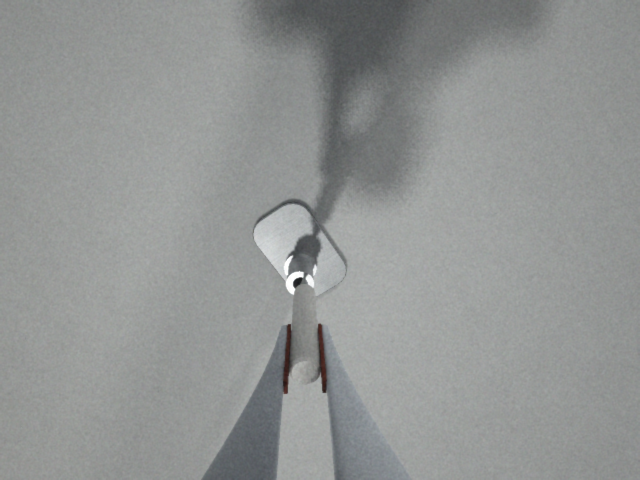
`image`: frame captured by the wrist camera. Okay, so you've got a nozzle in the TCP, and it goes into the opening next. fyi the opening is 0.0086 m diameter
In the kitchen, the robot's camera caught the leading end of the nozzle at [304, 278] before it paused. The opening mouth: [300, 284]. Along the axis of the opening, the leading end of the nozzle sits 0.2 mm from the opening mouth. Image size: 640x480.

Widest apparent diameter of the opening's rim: 16 px
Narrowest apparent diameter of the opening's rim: 14 px
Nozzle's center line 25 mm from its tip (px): [304, 298]
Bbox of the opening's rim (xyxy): [292, 277, 308, 290]
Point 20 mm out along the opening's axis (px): [299, 303]
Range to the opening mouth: 20.4 cm
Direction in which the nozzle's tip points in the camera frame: [-0.04, -0.26, 0.97]
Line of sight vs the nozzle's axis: 22°
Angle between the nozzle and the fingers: 0°
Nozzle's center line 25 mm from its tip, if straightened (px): [304, 302]
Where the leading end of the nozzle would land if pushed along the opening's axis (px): [304, 278]
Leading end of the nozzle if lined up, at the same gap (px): [300, 284]
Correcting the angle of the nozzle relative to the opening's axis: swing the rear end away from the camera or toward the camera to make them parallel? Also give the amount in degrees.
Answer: 5° away
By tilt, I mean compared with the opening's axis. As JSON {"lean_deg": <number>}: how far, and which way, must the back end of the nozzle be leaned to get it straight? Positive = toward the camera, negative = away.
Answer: {"lean_deg": -5}
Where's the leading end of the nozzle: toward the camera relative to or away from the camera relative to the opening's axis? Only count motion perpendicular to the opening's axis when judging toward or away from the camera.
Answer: Toward
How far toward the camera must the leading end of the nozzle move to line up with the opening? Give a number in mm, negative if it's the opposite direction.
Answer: -3.5
